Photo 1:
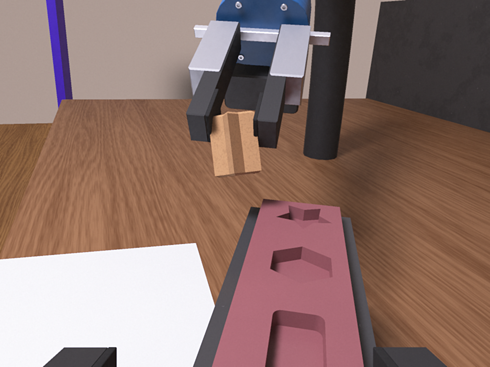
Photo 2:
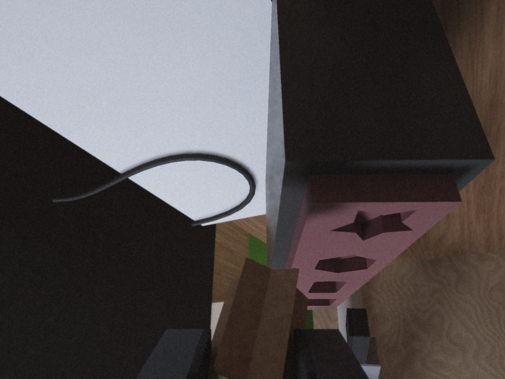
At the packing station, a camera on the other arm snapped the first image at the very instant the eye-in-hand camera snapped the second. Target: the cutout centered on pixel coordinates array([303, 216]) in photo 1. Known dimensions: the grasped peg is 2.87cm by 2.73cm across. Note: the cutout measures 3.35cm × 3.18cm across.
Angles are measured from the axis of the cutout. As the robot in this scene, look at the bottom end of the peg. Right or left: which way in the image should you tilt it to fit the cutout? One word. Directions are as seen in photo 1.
left

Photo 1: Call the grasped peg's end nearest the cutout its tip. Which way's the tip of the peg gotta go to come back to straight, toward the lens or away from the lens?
Away

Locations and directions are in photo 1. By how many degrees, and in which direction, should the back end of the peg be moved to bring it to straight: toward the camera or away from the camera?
20°, toward the camera

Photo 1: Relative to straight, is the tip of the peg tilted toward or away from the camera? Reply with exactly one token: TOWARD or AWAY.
TOWARD

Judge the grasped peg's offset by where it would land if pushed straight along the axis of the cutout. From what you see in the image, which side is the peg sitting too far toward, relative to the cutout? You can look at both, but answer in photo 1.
The left

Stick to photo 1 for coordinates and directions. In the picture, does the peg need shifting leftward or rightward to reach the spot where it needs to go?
It needs shifting rightward.

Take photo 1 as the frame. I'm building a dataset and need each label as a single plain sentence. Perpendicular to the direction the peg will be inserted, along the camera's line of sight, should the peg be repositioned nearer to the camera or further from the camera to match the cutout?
It should be repositioned nearer to the camera.
